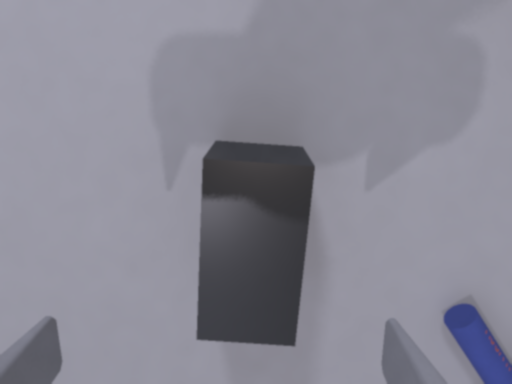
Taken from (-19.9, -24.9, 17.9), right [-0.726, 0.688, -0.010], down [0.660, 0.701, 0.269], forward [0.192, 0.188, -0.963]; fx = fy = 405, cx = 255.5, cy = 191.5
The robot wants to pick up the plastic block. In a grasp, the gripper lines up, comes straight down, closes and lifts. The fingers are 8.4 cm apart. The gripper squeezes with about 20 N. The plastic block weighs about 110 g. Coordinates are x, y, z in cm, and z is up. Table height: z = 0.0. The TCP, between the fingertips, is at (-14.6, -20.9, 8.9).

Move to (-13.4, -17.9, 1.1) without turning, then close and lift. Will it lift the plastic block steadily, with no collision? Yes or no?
Yes

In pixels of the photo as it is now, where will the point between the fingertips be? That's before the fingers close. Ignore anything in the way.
(263, 292)

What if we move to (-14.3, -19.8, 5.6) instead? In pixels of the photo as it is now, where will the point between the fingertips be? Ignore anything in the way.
(245, 307)

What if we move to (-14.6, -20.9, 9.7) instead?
(217, 363)
